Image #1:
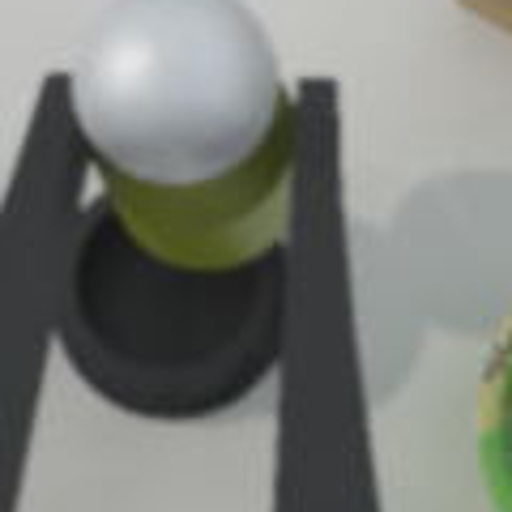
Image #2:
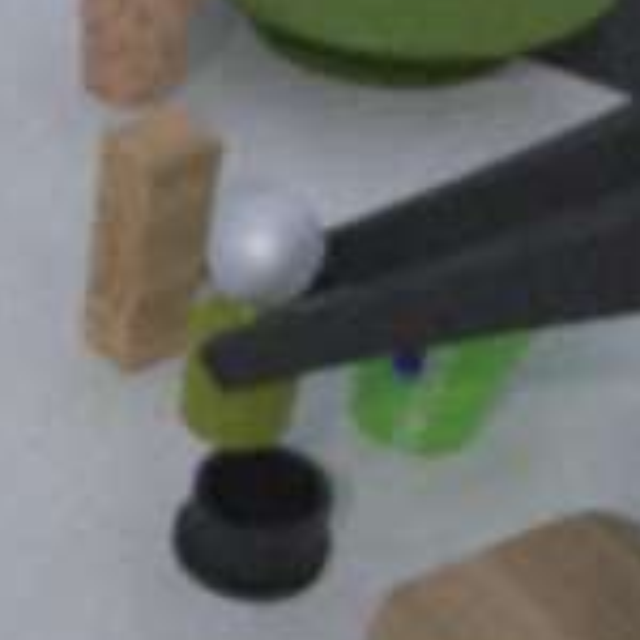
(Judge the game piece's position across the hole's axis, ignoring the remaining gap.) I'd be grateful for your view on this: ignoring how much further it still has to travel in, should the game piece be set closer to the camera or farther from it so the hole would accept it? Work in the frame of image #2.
closer
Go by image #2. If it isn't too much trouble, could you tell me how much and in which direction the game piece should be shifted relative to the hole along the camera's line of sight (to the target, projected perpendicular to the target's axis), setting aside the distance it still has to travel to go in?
7 mm toward the camera
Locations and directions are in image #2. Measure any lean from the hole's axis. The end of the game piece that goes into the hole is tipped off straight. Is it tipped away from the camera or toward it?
away
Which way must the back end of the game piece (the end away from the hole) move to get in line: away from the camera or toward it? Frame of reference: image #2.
Away from the camera
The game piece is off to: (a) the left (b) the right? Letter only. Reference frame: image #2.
a
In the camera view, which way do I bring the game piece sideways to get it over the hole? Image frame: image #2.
To the right
